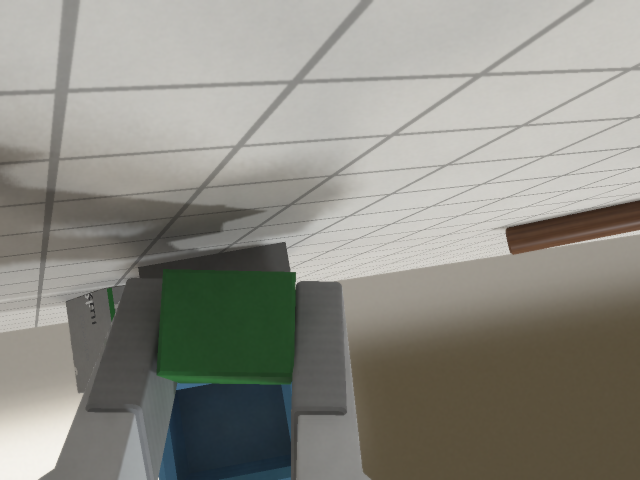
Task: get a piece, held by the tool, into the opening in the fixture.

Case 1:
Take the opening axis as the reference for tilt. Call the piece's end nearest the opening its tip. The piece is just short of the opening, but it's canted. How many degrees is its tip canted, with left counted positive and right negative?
+2°
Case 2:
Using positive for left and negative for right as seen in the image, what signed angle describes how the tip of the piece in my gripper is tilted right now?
2°
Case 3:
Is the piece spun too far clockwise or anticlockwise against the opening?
clockwise
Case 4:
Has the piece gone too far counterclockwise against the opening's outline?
No
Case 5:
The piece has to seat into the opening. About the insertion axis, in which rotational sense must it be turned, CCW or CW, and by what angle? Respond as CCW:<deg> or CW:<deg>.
CCW:11
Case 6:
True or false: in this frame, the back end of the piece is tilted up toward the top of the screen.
True
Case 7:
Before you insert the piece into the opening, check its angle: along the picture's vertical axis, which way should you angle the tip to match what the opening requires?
Up
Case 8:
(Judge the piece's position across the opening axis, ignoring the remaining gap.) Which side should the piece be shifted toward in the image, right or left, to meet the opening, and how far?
Left, 1.8 mm
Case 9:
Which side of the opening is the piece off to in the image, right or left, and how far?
Right, 1.8 mm
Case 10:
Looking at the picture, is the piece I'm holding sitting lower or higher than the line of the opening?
higher
